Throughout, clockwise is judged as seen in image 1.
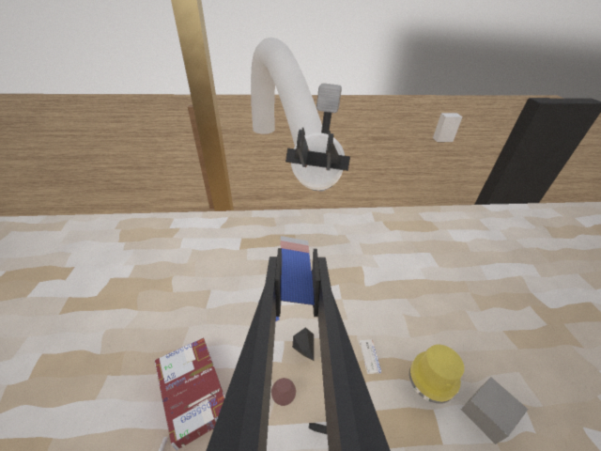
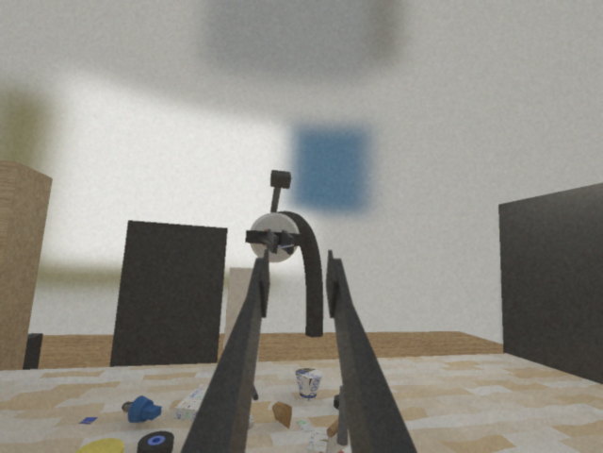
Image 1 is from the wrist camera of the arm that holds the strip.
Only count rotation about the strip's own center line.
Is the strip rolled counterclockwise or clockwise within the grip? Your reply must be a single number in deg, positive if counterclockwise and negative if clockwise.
-14.7
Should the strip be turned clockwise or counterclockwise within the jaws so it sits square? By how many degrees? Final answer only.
14.7 deg counterclockwise
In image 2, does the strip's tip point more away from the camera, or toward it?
Toward
